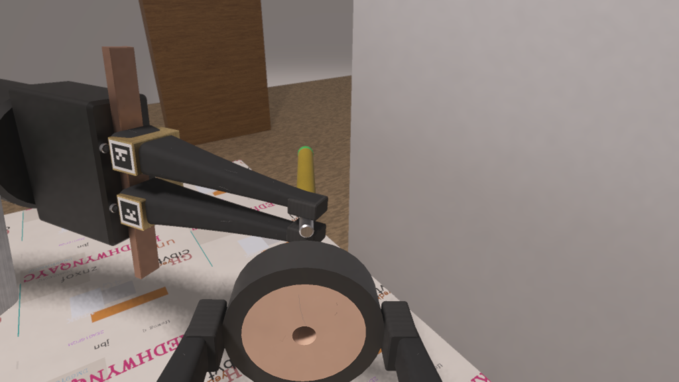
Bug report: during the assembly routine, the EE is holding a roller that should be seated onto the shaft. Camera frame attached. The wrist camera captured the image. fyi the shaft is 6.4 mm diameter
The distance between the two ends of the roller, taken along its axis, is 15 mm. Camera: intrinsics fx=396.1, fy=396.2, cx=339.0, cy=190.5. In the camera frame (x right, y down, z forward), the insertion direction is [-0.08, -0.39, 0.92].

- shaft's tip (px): x=306, y=231
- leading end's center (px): x=305, y=301
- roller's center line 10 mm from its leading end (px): x=304, y=324
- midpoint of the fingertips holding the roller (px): x=304, y=317
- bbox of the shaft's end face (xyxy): [300, 226, 312, 237]
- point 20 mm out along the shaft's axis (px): x=306, y=256
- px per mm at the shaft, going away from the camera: 2.0
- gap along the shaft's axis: 52 mm
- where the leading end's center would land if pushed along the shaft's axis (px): x=305, y=224
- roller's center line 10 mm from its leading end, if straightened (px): x=305, y=324
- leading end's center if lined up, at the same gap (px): x=307, y=310
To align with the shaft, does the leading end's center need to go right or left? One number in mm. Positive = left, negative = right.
-1
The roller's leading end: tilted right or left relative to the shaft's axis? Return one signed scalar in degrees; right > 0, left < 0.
1
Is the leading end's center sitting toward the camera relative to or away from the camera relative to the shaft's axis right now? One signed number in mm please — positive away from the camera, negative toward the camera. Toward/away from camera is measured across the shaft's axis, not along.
-3
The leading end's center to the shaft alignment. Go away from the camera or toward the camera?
away
